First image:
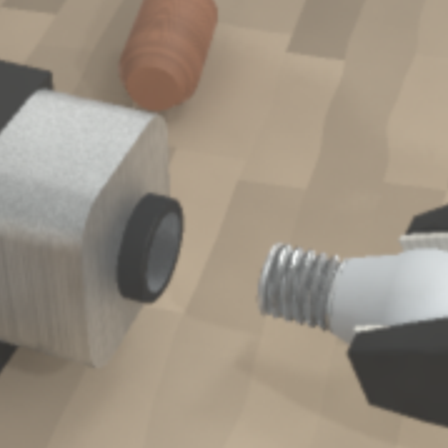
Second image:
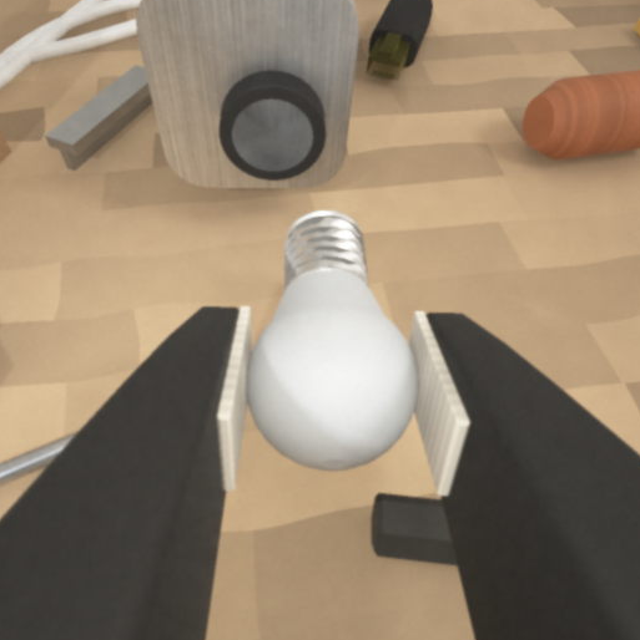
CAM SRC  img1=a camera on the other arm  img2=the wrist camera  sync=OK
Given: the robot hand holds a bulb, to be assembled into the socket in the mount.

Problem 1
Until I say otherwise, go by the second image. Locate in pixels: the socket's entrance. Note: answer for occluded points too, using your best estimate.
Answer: [272, 137]
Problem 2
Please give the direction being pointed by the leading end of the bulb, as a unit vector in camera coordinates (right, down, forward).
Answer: [0.00, -0.81, 0.58]
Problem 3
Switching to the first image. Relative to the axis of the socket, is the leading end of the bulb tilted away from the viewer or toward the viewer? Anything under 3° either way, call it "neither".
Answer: neither
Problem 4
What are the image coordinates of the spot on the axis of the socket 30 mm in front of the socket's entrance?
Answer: [296, 286]
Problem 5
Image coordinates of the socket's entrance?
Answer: [163, 251]
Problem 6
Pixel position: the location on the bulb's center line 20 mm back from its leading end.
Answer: [356, 299]
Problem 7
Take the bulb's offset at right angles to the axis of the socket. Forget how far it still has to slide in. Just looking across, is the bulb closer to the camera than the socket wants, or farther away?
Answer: farther away
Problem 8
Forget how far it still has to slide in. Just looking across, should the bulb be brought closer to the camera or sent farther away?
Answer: closer
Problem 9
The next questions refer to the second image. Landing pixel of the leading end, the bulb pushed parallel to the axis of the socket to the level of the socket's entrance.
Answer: [319, 177]
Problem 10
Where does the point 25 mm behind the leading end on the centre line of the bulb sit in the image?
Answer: [328, 333]
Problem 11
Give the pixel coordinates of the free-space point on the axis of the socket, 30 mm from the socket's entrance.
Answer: [270, 234]
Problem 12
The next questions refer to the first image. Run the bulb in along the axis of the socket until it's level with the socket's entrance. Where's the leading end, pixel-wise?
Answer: [184, 255]
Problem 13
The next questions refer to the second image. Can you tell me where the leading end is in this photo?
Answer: [323, 238]
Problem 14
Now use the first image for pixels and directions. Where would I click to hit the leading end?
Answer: [269, 277]
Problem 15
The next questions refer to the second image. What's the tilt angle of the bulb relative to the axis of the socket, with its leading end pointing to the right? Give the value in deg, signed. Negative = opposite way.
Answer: 1
